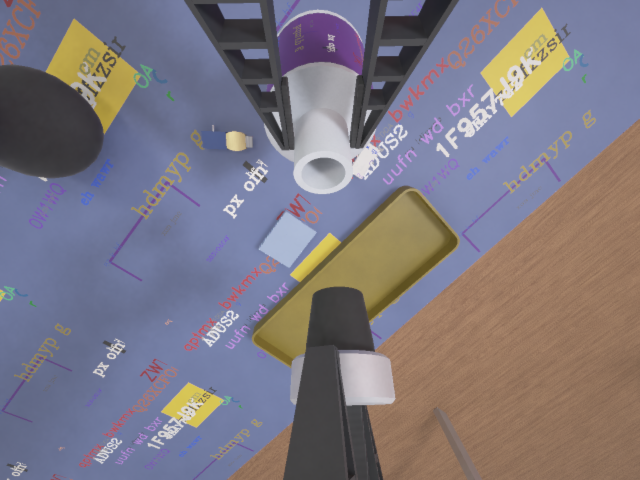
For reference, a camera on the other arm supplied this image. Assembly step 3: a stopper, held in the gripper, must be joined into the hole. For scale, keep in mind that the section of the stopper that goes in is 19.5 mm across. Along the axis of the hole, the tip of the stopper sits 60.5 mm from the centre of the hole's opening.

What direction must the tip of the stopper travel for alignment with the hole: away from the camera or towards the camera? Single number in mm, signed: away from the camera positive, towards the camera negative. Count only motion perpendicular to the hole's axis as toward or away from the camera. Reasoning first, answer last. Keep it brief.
Tip at (337, 296), hole at (323, 174)
Gap along the axis ≈ 60.5 mm
Pushed straight in, it lands at (328, 161)
Its miss has a component of 12.2 px towards the camera
Scale that way ≈ 1.65 px/mm
Offset = 12.2 / 1.65 = 7.4 mm
Answer: 7.4
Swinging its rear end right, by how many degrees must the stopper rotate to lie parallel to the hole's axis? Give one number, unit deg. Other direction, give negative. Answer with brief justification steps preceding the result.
Tip at (337, 296)
20 mm back along its center line: (340, 364)
If it were straight, that would be at (342, 365)
The difference has a component of 1.5 px left
At about 3.57 px/mm, that's 1.5 / 3.57 = 0.4 mm
Its rear end leans asin(0.4 / 20) = 1° that way, so its tip points right
Answer: 1
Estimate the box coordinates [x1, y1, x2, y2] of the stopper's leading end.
[312, 286, 363, 305]
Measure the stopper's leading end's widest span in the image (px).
51
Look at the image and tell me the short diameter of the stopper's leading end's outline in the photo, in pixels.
19
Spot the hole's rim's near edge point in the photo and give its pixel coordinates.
(322, 157)
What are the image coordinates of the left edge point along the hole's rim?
(301, 175)
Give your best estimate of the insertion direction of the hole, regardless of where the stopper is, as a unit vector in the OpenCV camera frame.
[-0.03, -0.86, 0.51]
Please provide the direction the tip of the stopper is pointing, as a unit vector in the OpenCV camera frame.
[-0.01, -0.84, 0.55]
